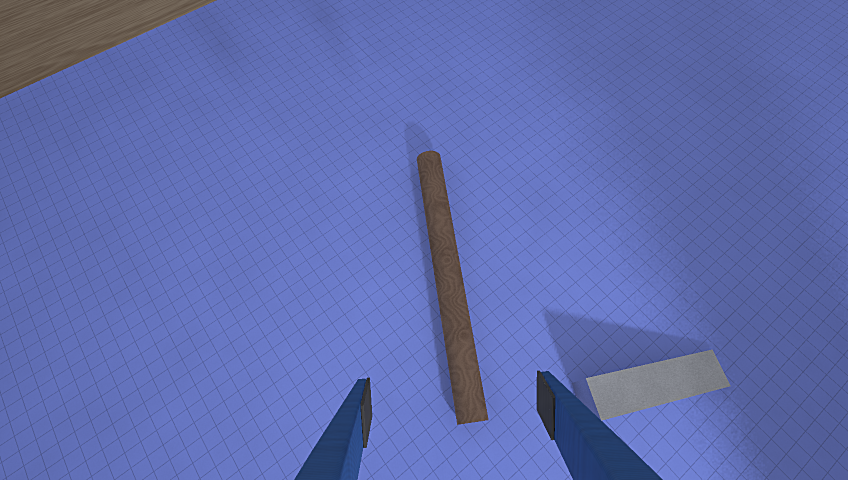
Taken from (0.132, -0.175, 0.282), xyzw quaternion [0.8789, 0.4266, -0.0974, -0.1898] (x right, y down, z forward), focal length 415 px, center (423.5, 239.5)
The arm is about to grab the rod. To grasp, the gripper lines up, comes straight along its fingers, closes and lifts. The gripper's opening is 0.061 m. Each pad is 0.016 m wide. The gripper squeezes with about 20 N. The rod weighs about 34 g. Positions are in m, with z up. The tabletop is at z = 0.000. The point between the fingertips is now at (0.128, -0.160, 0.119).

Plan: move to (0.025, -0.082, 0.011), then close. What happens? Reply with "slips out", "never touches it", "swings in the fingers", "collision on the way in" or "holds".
holds

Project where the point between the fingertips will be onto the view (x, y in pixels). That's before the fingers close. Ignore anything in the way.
(437, 219)
